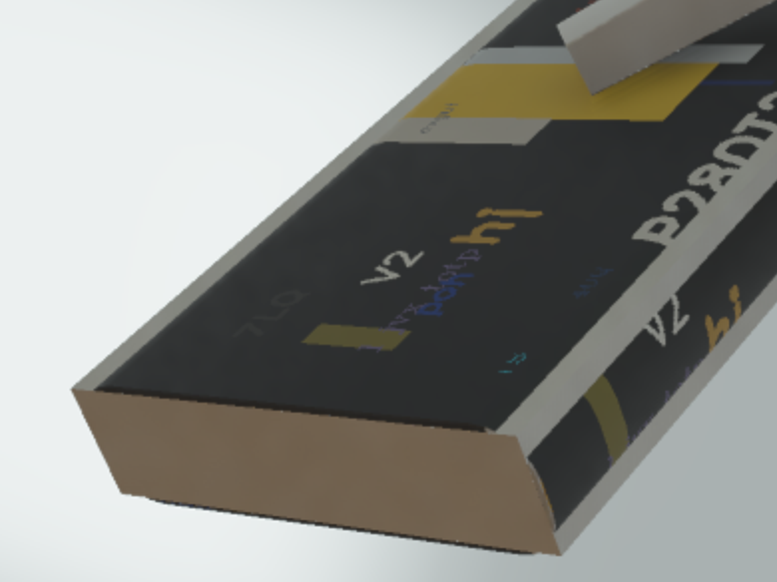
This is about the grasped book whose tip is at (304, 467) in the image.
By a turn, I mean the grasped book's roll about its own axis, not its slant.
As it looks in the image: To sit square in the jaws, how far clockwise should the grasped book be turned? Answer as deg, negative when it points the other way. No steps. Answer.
-12
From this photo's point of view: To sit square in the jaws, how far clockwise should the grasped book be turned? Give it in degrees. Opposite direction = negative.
-12
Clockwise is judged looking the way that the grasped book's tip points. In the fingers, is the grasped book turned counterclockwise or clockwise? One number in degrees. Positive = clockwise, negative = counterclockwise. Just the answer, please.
-12
